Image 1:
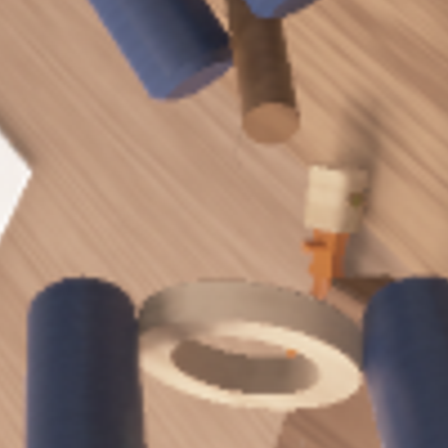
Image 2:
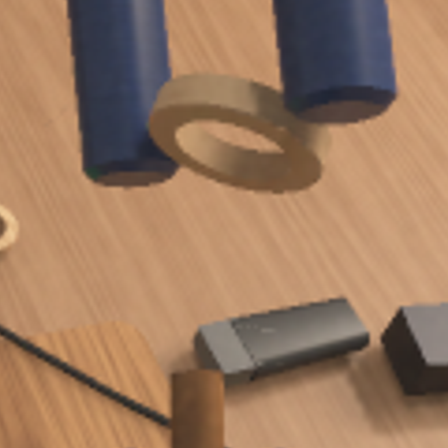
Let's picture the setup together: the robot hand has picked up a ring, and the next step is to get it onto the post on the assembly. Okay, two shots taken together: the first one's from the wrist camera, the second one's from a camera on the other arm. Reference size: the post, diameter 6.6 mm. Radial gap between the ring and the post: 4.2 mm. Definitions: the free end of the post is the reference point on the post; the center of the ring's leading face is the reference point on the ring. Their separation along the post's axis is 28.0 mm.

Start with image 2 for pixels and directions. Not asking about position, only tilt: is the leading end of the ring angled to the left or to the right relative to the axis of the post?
left

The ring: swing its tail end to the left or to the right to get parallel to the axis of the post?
left

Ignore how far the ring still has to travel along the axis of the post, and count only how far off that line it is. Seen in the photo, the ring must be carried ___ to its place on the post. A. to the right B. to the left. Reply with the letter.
B

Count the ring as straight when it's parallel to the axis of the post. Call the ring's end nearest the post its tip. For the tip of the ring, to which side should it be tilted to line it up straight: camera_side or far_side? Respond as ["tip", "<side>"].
["tip", "far_side"]

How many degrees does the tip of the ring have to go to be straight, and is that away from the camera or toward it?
6.2°, away from the camera

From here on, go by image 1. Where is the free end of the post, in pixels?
(271, 124)

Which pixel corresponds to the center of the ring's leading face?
(250, 327)

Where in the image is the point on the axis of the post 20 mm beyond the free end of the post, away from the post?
(292, 254)

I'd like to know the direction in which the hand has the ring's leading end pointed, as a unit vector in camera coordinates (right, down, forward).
[0.18, -0.86, 0.48]

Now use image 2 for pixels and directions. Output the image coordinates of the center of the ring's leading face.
(233, 151)

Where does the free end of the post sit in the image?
(196, 374)

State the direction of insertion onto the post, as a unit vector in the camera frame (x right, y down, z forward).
[0.00, 0.99, -0.15]

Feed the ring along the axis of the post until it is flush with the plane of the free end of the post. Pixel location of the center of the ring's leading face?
(238, 371)

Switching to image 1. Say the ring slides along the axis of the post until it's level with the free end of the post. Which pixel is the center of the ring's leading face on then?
(225, 137)

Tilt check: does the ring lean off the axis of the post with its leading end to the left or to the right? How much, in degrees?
13.5 degrees right

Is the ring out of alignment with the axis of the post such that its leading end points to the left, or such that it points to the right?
right

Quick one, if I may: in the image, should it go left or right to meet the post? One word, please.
right

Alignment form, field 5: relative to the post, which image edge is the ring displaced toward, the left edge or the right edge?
Left edge
